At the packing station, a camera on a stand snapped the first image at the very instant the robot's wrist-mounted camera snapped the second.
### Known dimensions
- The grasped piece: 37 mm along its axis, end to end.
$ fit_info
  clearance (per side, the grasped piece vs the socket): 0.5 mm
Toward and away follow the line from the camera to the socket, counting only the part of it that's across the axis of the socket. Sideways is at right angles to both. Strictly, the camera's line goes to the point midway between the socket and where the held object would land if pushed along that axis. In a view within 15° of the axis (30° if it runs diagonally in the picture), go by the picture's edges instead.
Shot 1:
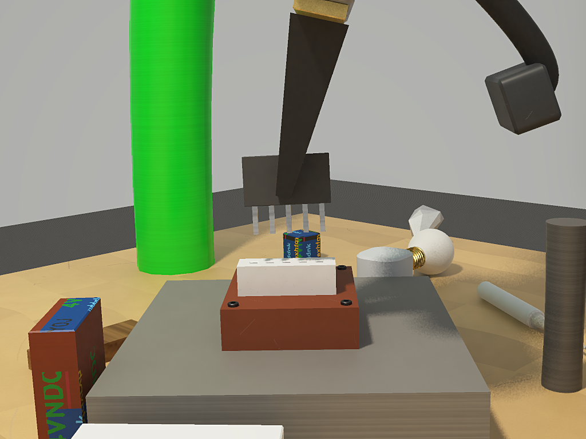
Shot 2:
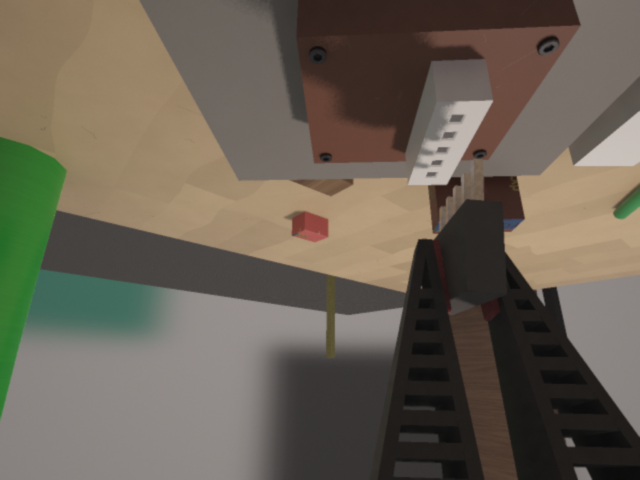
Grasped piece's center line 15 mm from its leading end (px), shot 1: x=287, y=201

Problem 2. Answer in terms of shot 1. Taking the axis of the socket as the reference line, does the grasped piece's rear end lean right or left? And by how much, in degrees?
Left, 1°
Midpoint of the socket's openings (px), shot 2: x=442, y=150
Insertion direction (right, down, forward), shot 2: [0.01, -0.94, 0.34]
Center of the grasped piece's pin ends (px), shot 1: x=289, y=232
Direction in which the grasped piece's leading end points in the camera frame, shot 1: [0.05, 0.99, 0.09]
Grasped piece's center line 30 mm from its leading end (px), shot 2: x=458, y=280
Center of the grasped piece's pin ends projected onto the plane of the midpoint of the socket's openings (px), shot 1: x=290, y=263
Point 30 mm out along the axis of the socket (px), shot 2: x=452, y=233
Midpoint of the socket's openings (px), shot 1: x=286, y=261
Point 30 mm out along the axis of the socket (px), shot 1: x=284, y=201
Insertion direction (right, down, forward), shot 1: [0.03, 0.98, 0.19]

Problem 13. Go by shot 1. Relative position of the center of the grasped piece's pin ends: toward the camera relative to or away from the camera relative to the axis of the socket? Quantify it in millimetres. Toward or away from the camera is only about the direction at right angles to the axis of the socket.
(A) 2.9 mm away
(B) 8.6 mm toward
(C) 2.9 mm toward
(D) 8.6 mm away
C

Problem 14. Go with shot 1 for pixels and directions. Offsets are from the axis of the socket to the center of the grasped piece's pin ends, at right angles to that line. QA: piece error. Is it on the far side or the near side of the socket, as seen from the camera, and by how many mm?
Near side, 2.9 mm
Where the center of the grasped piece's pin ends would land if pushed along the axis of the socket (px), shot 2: x=452, y=147

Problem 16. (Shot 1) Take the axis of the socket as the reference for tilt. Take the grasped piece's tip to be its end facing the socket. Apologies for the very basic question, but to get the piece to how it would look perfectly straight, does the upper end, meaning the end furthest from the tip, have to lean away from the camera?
No

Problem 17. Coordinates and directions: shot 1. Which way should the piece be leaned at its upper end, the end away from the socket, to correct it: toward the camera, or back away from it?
Toward the camera

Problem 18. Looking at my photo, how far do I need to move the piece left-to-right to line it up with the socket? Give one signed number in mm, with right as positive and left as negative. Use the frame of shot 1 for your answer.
-1.8 mm
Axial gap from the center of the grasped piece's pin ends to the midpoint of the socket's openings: 15.0 mm

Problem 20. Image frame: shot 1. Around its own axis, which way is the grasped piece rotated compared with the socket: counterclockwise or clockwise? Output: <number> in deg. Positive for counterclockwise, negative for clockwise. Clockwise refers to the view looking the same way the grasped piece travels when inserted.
-1
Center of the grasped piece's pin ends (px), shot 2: x=458, y=187

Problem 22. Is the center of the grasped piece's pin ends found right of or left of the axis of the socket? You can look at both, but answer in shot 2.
Right

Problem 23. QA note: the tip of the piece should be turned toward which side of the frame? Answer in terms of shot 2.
Left

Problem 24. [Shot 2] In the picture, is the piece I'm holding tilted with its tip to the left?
No

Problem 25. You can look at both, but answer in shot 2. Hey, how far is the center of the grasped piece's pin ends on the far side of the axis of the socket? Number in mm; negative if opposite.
-0.9
